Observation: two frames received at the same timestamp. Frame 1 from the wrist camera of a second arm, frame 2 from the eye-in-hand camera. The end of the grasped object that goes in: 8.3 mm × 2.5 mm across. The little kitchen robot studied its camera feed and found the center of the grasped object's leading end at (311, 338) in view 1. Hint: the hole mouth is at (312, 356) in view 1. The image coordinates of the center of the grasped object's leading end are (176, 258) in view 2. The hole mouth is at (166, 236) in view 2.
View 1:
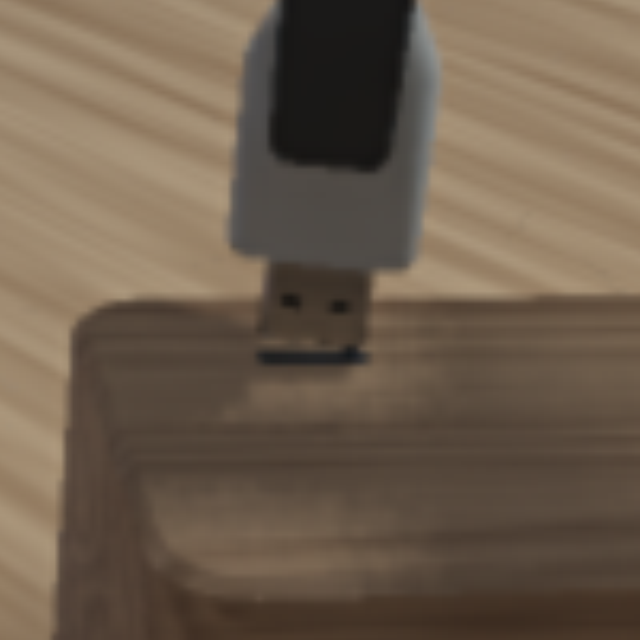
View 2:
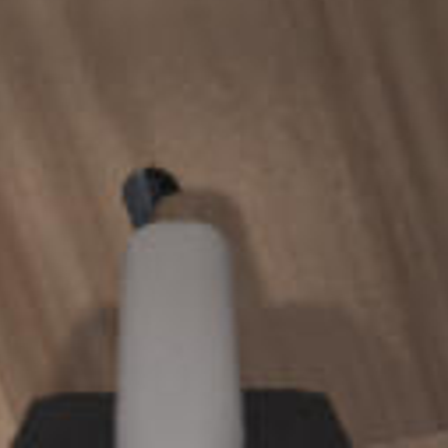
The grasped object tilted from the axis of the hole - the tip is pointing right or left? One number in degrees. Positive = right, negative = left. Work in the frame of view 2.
0
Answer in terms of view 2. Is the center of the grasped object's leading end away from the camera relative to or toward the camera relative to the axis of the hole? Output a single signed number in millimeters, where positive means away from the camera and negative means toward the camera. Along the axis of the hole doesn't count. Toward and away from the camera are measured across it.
0.2
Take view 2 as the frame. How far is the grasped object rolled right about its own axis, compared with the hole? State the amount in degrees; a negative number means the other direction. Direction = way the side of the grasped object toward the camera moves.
16
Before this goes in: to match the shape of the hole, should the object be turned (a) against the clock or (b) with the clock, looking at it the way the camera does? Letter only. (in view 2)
a
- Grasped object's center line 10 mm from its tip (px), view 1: (325, 215)
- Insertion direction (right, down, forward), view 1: [-0.08, 0.89, 0.46]
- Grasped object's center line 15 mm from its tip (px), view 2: (179, 436)
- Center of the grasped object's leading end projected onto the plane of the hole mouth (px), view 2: (176, 240)
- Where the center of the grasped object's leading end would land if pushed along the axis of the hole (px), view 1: (308, 359)
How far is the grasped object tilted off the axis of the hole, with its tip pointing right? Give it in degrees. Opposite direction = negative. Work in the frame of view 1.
0
